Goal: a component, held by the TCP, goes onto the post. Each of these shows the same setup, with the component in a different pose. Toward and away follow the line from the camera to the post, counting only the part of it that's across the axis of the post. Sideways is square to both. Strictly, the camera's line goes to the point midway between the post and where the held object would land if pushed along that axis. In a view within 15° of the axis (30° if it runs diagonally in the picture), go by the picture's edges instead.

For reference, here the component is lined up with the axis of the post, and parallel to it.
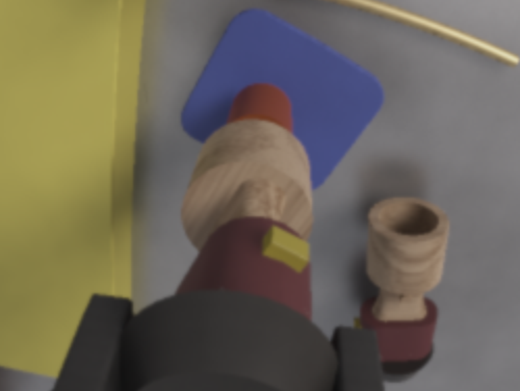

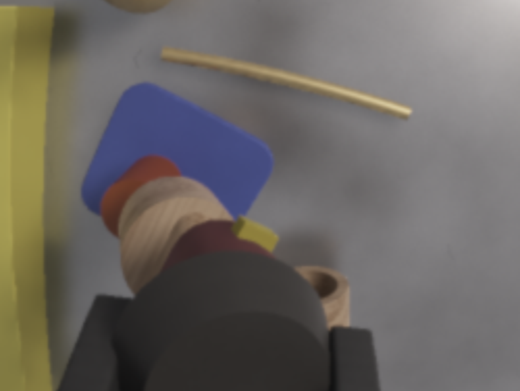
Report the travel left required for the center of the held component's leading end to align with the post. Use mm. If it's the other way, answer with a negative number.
+12
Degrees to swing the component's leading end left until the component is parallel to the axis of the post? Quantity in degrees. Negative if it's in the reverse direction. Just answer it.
-12
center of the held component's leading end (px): (171,227)
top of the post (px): (132,212)
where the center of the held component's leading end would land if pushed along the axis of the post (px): (177,217)

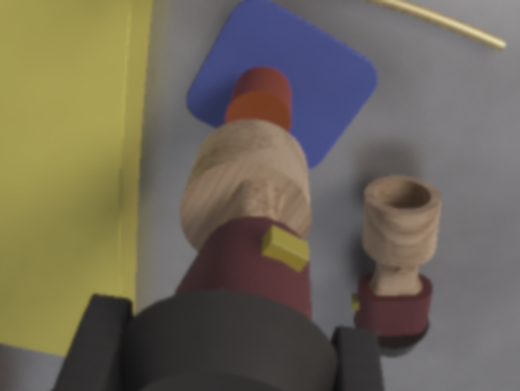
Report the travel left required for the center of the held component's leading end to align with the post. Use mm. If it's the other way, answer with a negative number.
0
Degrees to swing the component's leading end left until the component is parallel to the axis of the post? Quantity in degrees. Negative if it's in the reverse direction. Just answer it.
-1
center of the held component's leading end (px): (250,170)
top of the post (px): (258,121)
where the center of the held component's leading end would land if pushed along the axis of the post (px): (257,129)

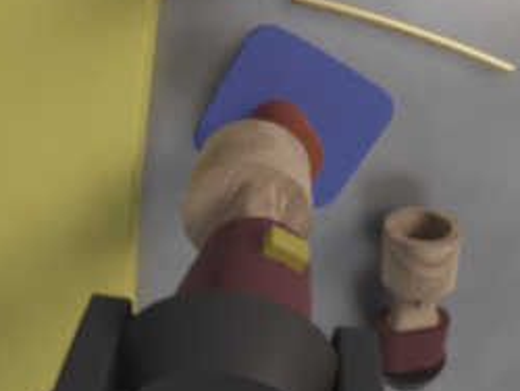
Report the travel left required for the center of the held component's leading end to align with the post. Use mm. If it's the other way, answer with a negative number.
-10
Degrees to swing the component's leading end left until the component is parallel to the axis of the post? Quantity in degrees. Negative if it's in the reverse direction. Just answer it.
+9
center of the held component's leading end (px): (253,170)
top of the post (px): (289,158)
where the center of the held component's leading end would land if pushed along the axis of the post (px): (250,154)
